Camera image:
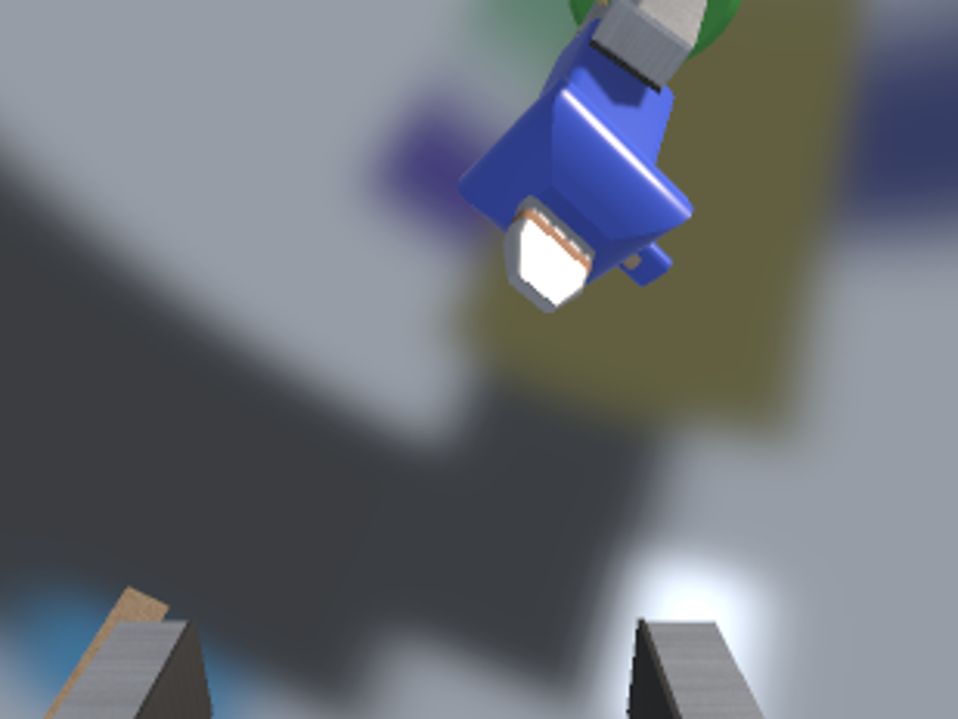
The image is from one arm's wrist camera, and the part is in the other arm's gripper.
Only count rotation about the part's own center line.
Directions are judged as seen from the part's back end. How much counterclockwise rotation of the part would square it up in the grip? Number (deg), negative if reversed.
-12
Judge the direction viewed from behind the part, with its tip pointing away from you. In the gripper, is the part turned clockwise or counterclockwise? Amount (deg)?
12° counterclockwise
